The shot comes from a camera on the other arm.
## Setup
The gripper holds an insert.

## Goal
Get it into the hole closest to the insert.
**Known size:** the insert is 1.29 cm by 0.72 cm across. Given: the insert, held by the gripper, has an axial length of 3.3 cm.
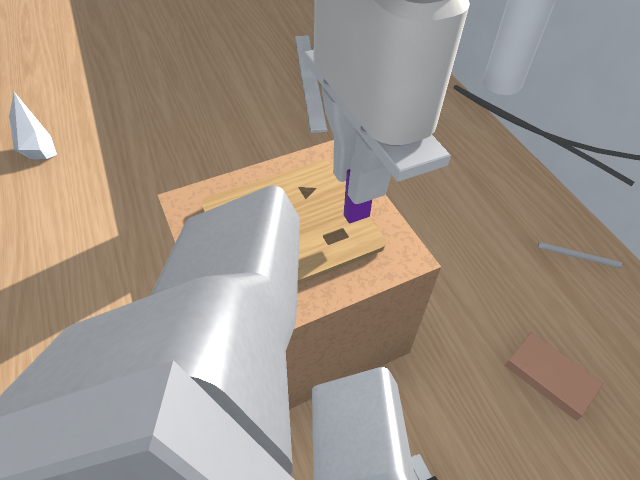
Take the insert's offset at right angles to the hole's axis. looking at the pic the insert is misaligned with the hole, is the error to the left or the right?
to the right
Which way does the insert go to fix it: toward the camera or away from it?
Toward the camera, 3.7 mm.
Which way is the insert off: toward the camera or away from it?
Away from the camera, 3.7 mm.
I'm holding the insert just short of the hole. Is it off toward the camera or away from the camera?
It's off away from the camera.
